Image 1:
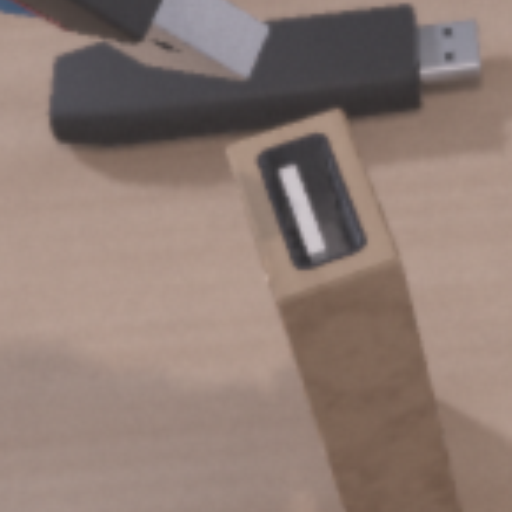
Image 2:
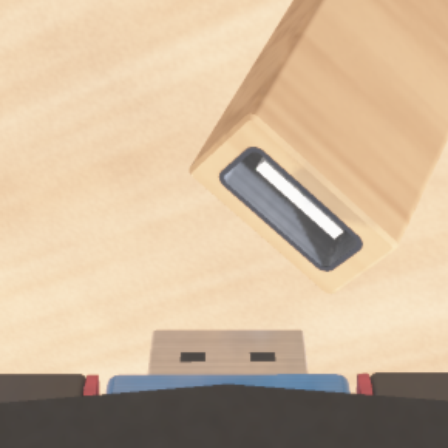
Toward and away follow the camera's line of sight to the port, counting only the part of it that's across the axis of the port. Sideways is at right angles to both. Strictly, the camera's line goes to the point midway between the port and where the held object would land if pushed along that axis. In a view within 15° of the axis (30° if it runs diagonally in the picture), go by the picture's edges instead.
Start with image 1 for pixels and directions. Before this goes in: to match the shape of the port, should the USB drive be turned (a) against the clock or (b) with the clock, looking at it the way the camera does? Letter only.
b
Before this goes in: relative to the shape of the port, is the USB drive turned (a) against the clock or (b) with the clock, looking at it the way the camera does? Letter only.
a
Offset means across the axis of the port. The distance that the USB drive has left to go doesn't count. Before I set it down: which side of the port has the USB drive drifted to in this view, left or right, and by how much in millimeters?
Left, 4 millimeters
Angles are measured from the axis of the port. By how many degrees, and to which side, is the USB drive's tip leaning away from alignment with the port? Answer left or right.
31 degrees, right
